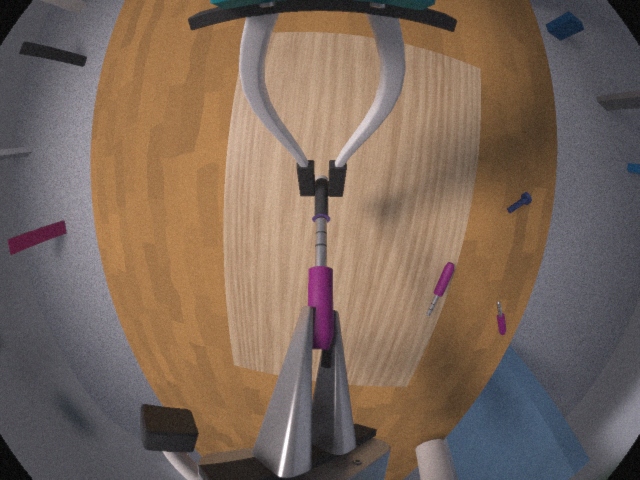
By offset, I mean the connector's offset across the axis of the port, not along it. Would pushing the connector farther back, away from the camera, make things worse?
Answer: No
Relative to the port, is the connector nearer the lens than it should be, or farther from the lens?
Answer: Nearer
